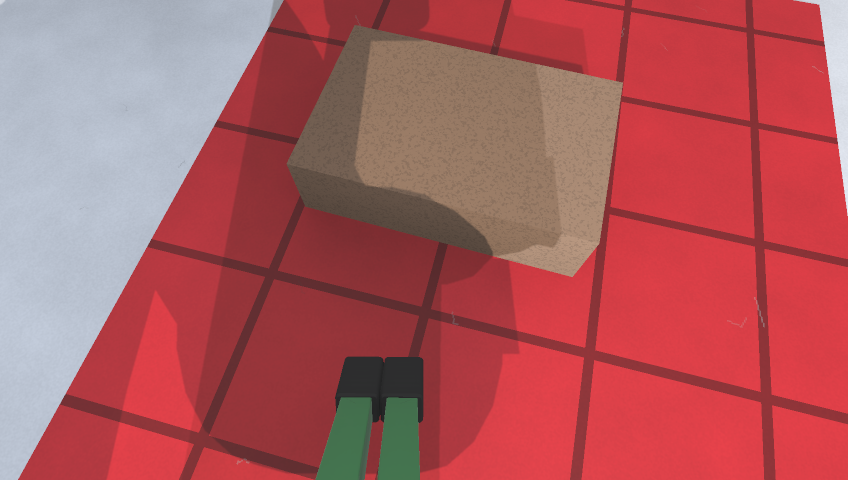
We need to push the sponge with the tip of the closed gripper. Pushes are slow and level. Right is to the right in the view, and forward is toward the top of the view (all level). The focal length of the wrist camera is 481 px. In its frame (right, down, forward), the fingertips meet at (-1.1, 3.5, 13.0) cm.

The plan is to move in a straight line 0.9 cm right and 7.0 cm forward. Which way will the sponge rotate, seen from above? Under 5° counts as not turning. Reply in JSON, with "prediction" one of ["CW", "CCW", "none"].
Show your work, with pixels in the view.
The push goes from (384, 369) to (418, 155).
In the view, it goes mostly up.
The center of mass is at (459, 146).
The push's line passes left of the center of mass.
Pushing up, left of the center of mass, turns it clockwise.
Answer: {"prediction": "CW"}

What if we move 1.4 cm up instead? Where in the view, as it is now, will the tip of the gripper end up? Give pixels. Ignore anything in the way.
(380, 359)

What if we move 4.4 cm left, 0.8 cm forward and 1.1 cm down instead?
(238, 349)

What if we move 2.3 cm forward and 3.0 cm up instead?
(379, 246)

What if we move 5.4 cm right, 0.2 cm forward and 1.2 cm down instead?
(569, 369)

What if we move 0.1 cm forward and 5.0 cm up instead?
(365, 312)
